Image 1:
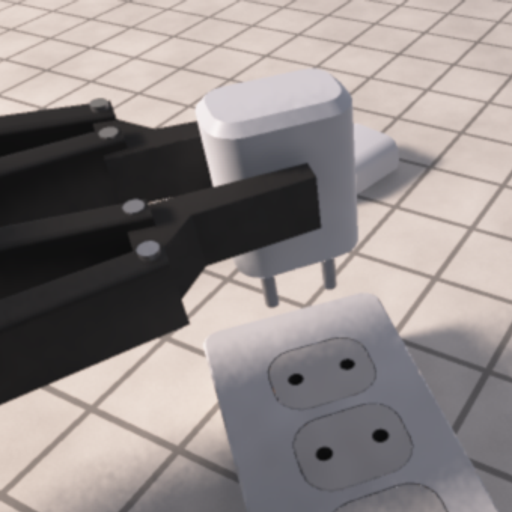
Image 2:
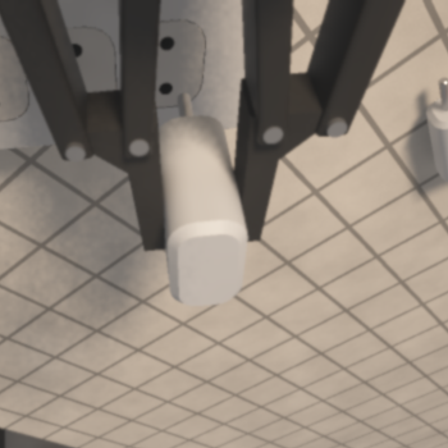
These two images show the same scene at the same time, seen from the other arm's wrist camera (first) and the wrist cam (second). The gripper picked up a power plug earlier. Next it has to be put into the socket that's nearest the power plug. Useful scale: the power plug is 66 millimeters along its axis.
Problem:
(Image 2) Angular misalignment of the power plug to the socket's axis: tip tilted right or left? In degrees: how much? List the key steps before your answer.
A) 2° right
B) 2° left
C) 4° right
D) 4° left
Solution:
Tip at (183, 121)
50 mm back along its center line: (201, 229)
If it were straight, that would be at (213, 228)
The difference has a component of 12.2 px left
At about 3.44 px/mm, that's 12.2 / 3.44 = 3.5 mm
Its tail end leans asin(3.5 / 50) = 4° that way, so its tip points right
=> C
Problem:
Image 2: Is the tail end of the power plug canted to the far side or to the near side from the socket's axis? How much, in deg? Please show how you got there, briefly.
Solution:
If it were straight, the power plug would be seen about 39° from end-on
It's seen about 38° from end-on
Its tail end leans 39 - 38 = 1° to the near side, so its tip points to the far side
=> Near side, 1°
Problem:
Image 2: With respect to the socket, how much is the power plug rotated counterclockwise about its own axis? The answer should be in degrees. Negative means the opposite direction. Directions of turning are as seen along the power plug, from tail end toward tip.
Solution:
4
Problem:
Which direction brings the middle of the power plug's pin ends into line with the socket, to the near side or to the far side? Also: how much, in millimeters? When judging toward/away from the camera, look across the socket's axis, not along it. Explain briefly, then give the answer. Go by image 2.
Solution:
Image 2: tip at (183, 121), socket at (166, 66)
Image 1: tip at (301, 294), socket at (321, 371)
Let g be the gap along the axis, d the offset away from image 2's camera, and s the offset to the right in image 2
s ≈ 0.8 mm
In image 2 it looks 18.4 mm out along the axis: 0.56 g + 0.83 d = 18.4
In image 1 it looks -2.7 mm across the axis (right is positive): 0.9 d - 0.44 s = -2.7
Solving: g = 36.7 mm, d = -2.6 mm
=> Far side, 2.6 mm
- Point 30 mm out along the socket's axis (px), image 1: (312, 308)
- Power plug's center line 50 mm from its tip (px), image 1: (281, 154)
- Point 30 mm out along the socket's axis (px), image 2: (179, 115)
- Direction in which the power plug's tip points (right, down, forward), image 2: [-0.07, -0.81, 0.58]
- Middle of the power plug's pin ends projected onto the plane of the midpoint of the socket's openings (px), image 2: (167, 60)
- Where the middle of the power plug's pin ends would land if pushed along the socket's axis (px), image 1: (314, 373)
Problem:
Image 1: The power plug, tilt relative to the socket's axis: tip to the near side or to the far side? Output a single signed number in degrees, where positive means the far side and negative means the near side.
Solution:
4
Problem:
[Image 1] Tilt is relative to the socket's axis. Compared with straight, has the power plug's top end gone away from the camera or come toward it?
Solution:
Toward
